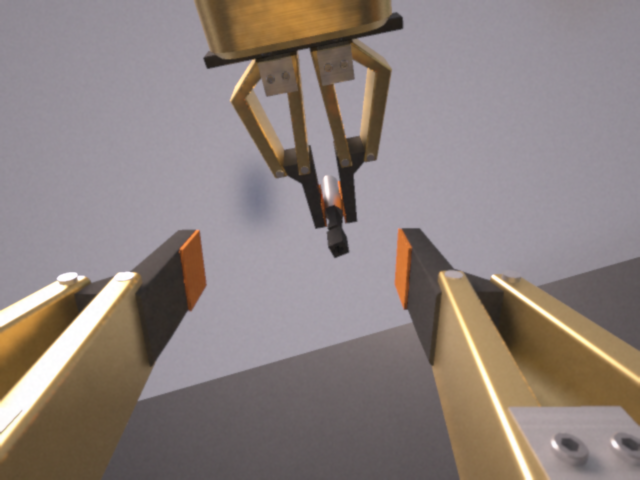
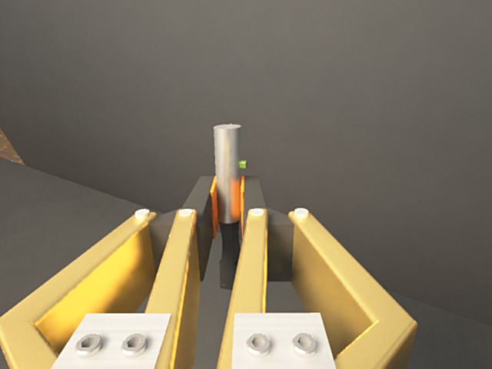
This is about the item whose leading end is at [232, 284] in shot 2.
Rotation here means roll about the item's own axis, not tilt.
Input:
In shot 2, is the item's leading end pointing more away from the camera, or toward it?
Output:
Away

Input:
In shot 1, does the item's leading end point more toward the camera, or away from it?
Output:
Toward

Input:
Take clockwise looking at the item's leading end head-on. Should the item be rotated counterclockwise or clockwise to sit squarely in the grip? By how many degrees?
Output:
Clockwise, 16 degrees

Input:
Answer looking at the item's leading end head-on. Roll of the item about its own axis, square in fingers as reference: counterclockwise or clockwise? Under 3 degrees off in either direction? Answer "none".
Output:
Counterclockwise
